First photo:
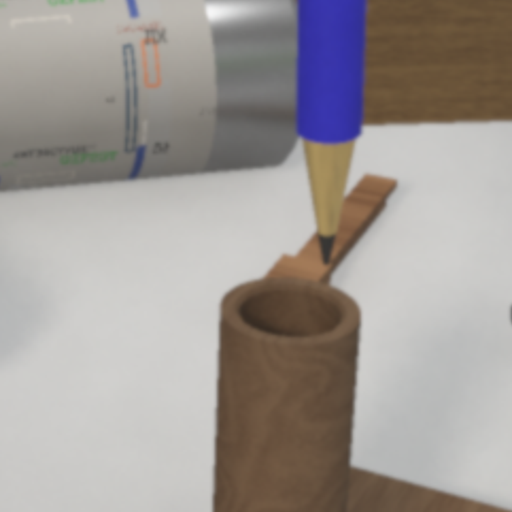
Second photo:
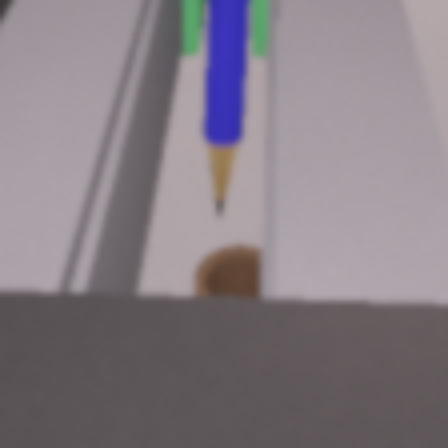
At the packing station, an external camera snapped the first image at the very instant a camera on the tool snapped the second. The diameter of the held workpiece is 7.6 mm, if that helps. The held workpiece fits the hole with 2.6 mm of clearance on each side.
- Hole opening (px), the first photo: (290, 309)
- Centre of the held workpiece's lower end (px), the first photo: (326, 263)
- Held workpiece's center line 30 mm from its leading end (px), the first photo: (331, 30)
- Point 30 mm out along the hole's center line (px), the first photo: (302, 88)
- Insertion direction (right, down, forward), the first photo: [0.04, 0.91, 0.41]
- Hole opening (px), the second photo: (240, 278)
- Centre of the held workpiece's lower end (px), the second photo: (219, 216)
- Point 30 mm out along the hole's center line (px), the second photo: (242, 137)
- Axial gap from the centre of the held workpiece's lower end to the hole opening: 9 mm
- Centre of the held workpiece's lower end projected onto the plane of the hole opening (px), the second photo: (219, 258)
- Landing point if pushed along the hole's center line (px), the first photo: (321, 332)
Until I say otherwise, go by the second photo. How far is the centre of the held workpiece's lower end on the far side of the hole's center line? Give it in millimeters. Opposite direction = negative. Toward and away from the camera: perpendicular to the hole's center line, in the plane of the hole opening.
+5
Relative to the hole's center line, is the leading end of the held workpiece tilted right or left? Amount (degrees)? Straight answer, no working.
Left, 2 degrees
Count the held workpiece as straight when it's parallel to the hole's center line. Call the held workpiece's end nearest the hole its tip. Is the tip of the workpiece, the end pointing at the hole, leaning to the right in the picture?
No
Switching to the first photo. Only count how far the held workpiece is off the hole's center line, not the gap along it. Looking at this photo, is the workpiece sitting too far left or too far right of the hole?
It's sitting too far right.
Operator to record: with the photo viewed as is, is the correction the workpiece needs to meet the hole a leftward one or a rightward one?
Leftward
